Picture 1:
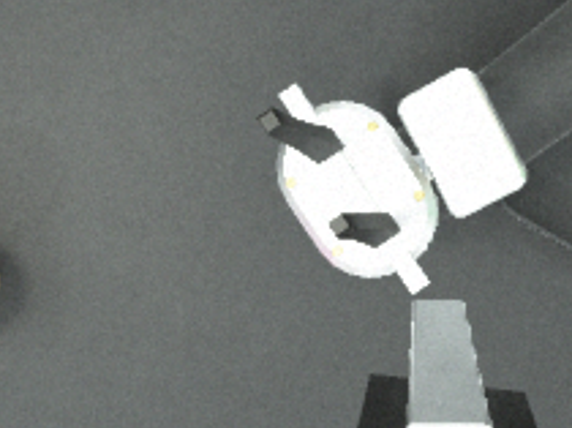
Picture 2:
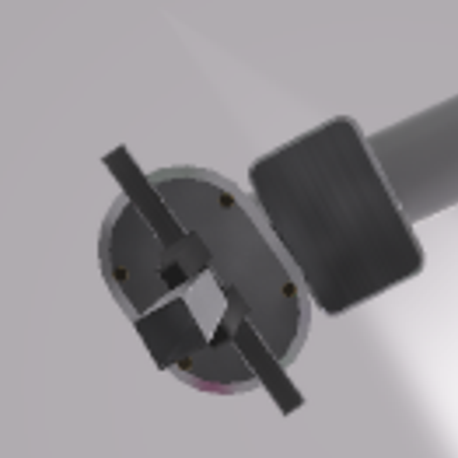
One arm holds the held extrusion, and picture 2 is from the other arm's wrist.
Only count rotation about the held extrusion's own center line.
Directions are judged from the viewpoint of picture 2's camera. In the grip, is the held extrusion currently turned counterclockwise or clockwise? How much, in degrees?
6 degrees clockwise
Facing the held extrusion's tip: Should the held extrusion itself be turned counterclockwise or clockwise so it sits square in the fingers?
counterclockwise
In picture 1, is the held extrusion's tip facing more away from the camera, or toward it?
away
